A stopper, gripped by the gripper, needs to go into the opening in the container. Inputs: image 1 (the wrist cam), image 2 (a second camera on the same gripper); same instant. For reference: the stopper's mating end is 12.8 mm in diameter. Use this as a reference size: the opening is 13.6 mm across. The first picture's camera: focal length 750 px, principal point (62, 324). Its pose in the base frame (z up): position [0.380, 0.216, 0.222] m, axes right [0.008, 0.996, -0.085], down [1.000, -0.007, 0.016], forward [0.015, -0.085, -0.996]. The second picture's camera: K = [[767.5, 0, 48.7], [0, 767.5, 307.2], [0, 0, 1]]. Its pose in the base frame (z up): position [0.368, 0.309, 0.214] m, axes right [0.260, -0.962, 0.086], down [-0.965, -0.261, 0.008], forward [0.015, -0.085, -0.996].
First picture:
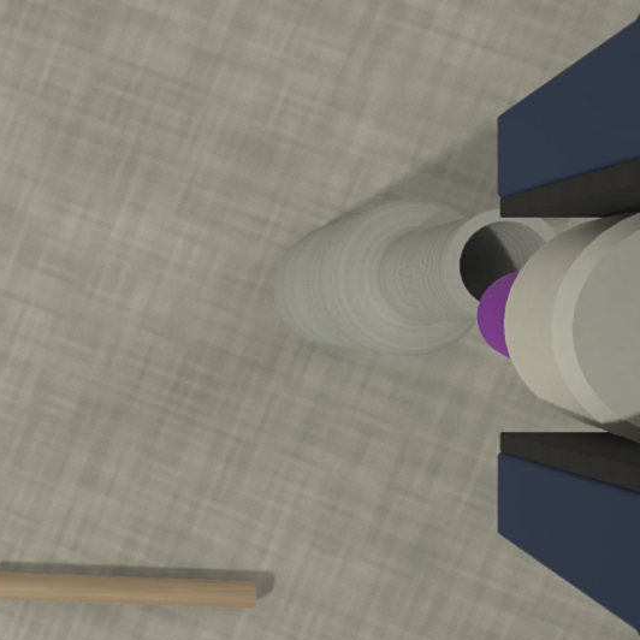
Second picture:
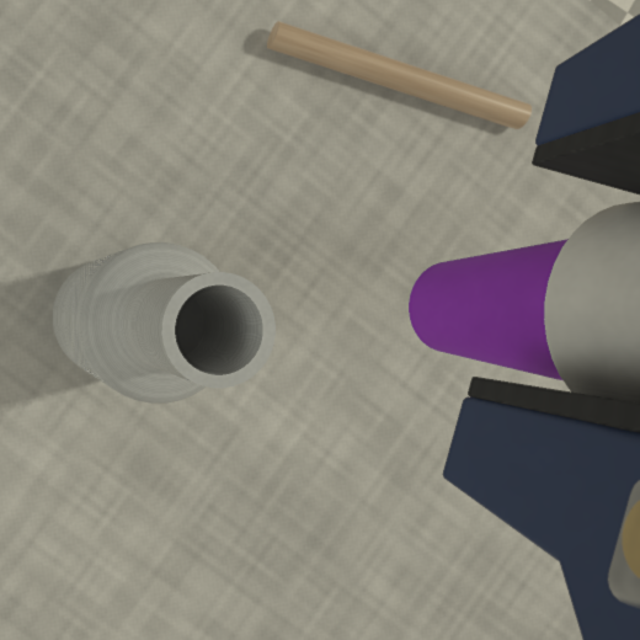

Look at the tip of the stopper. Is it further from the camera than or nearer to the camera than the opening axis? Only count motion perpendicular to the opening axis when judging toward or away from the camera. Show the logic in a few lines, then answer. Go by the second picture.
The second picture: leading end at (448, 306), opening at (219, 330)
The first picture: leading end at (525, 315), opening at (505, 265)
Let g be the gap along the axis, d the offset away from the second picture's camera, and s the offset downward in the second picture
s ≈ -4.6 mm
In the second picture it looks 23.9 mm out along the axis: 0.3 g + 0.95 d + 0.06 s = 23.9
In the first picture it looks 1.4 mm out along the axis: 0.44 g - 0.9 d - 0.08 s = 1.4
Solving: g = 33.1 mm, d = 15.0 mm
=> further
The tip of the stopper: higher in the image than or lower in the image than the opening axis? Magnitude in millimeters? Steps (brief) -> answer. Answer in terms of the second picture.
Leading end at (448, 306), opening at (219, 330)
Gap along the axis ≈ 33.1 mm
Pushed straight in, it lands at (316, 305)
Its miss has a component of 30.1 px toward the top of the picture
Scale that way ≈ 6.61 px/mm
Offset = 30.1 / 6.61 = 4.6 mm
=> higher, 4.6 mm
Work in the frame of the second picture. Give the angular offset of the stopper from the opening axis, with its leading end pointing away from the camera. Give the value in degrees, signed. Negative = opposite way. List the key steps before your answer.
If it were straight, the stopper would be seen about 32° from end-on
It's seen about 40° from end-on
Its rear end leans 40 - 32 = 8° further from the camera, so its leading end points nearer to the camera
=> -8
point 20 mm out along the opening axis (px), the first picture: (584, 255)
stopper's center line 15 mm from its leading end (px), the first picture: (588, 320)
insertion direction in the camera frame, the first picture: [0.09, -0.02, 1.00]
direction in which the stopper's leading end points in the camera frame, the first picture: [0.22, -0.04, 0.97]
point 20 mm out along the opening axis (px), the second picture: (268, 336)
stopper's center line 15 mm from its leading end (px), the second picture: (569, 310)
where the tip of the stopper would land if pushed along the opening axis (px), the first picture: (413, 314)
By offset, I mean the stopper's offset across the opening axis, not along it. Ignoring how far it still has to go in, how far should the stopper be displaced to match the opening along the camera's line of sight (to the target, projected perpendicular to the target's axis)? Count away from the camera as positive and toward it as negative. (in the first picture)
+14.1 mm
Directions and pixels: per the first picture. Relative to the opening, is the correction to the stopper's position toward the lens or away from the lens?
Away from the lens
